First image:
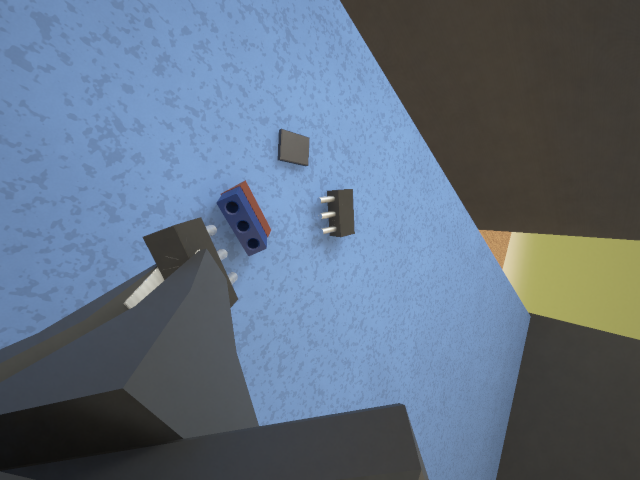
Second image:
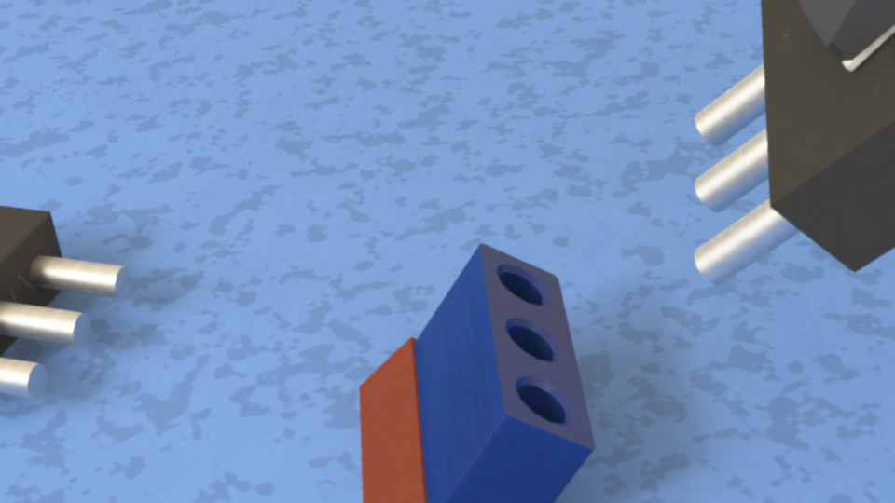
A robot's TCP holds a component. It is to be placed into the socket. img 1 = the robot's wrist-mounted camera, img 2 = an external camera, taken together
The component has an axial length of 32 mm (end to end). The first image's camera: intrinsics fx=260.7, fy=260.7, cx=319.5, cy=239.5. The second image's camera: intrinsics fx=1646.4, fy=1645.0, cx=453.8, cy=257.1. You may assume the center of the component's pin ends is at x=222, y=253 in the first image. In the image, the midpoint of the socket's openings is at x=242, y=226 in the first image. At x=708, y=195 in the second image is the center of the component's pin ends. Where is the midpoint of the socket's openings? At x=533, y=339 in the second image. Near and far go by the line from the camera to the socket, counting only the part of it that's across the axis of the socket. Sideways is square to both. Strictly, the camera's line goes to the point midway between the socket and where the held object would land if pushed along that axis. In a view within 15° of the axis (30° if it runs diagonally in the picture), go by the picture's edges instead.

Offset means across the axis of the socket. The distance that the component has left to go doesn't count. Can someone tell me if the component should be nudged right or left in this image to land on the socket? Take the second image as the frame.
It should be nudged left.

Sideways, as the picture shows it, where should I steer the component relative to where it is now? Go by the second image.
Further left

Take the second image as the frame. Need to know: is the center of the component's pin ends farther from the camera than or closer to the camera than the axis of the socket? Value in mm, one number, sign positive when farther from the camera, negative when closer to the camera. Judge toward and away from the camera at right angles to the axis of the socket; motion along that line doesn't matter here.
3

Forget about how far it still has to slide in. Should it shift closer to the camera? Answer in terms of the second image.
Yes
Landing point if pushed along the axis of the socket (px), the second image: x=587, y=362
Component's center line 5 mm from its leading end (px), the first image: x=217, y=256
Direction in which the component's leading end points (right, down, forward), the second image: [-0.64, 0.50, 0.58]

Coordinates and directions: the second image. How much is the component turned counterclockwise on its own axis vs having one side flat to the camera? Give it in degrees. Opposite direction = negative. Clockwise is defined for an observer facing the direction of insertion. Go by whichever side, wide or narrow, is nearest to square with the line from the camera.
33
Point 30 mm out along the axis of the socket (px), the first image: x=237, y=249
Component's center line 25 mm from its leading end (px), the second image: x=879, y=73

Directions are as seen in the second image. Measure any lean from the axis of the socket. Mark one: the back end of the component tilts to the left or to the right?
right

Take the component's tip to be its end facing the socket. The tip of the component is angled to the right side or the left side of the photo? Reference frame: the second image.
It is angled to the left side.

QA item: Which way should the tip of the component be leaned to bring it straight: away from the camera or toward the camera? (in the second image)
The tip should be leaned 9° toward the camera.
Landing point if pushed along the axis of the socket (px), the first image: x=230, y=232

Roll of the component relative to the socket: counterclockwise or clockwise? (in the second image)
Clockwise

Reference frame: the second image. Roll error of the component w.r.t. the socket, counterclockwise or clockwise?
Clockwise

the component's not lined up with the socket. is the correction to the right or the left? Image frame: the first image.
to the right

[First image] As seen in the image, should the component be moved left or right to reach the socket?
Right
